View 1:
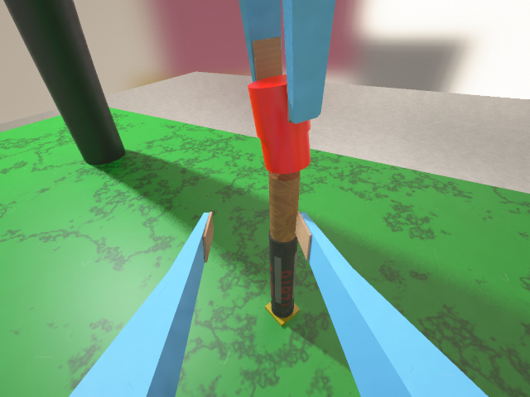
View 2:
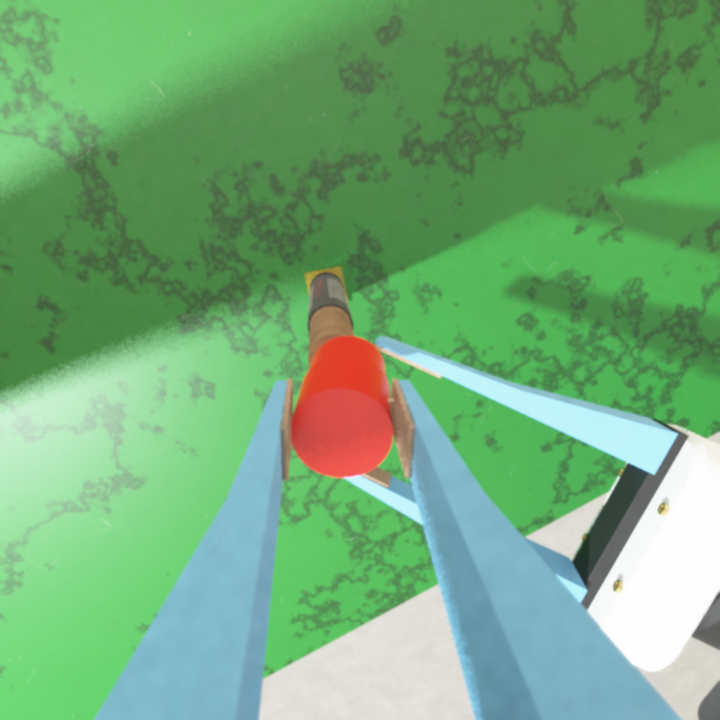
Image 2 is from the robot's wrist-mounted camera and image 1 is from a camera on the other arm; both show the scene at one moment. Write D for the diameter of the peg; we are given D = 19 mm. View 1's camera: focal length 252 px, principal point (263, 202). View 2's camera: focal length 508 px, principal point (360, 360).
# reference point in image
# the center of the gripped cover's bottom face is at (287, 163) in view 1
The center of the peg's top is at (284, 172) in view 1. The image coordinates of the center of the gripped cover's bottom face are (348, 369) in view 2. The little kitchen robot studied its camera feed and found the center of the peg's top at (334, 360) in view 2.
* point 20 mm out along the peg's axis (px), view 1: (284, 141)
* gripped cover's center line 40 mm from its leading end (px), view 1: (277, 87)
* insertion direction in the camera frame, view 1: [0.04, 0.80, 0.61]
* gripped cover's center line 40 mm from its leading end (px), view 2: (341, 429)
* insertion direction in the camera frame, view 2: [-0.08, -0.31, 0.95]
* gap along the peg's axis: 8.8 mm
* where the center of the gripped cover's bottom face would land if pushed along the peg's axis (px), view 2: (346, 361)
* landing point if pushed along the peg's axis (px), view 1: (287, 176)
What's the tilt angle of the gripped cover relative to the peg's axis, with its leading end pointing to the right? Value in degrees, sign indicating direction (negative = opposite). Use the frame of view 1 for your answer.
8
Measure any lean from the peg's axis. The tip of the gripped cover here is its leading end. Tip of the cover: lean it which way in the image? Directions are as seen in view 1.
Left
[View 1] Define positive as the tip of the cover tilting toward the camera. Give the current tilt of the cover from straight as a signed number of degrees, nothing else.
2
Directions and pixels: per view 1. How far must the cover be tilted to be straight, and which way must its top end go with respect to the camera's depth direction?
2 degrees, top end toward the camera
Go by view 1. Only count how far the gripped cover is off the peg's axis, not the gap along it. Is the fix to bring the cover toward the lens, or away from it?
Away from the lens, 4.4 mm.
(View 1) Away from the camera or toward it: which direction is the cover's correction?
Away from the camera.
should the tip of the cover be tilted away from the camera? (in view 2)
yes
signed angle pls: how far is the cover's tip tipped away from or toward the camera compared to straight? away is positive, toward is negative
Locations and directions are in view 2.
-5°
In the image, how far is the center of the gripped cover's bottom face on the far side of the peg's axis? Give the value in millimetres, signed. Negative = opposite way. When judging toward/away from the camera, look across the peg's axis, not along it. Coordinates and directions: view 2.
1.4
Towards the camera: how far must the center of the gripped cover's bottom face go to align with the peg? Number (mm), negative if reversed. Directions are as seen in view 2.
1.4
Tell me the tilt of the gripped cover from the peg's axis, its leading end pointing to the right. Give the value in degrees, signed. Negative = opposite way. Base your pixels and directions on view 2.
7
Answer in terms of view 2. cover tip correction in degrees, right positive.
-7
